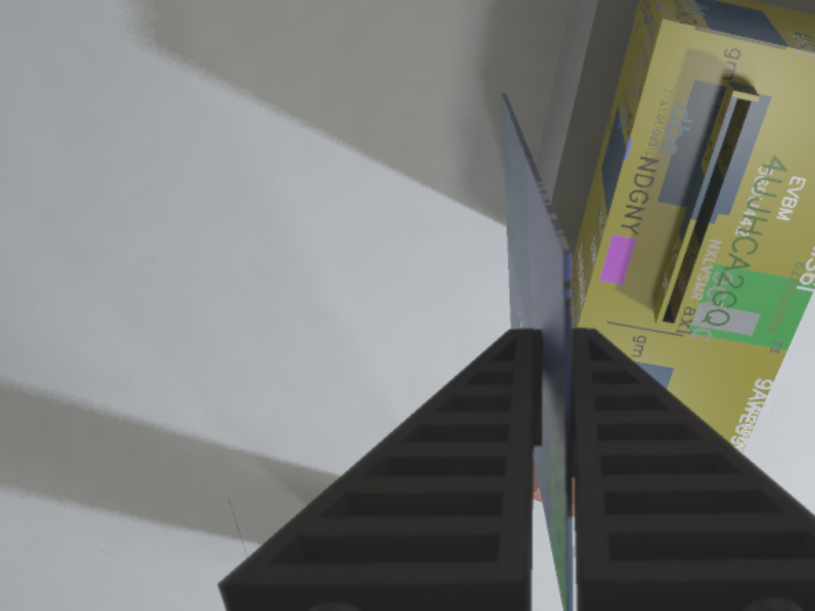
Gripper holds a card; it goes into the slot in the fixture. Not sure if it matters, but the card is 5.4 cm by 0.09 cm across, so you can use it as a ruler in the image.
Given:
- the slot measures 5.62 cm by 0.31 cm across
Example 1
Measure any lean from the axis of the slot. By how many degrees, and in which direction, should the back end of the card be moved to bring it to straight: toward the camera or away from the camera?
7°, away from the camera
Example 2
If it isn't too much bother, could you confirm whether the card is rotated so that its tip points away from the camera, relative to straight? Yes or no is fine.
Yes
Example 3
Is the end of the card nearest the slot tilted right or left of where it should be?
left
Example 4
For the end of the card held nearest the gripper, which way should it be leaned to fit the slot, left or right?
left
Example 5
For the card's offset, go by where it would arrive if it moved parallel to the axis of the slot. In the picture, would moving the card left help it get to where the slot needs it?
No
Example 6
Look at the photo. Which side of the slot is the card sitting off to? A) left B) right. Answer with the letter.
A
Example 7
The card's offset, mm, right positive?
-41 mm
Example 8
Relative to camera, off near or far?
Near
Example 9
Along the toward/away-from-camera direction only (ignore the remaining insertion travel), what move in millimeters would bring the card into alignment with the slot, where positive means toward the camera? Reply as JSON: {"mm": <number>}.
{"mm": -12}
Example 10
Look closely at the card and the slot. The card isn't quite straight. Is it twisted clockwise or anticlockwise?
anticlockwise
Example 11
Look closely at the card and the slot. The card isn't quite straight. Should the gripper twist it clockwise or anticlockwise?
clockwise
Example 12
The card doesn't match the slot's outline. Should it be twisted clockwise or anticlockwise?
clockwise
